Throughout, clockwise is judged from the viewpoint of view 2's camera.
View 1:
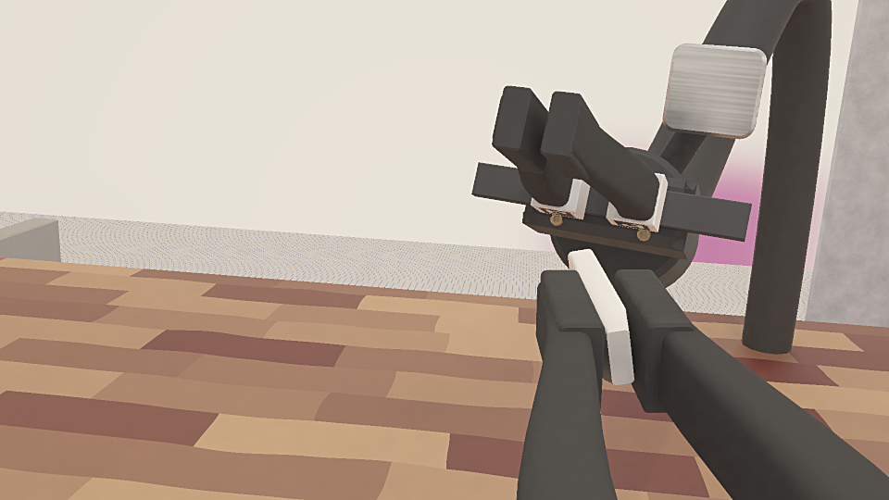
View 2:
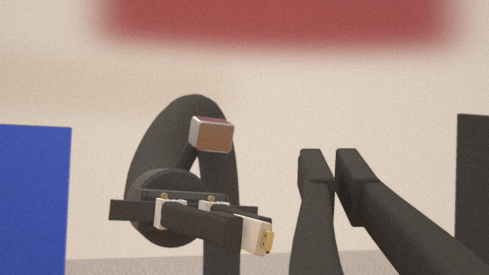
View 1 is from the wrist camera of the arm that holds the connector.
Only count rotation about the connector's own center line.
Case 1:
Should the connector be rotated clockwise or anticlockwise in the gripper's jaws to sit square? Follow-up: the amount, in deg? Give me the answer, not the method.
anticlockwise, 9.0°
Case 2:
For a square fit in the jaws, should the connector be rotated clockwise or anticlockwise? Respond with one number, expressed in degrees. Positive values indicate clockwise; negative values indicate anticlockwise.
-9.0
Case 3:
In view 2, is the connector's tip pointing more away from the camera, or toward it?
toward
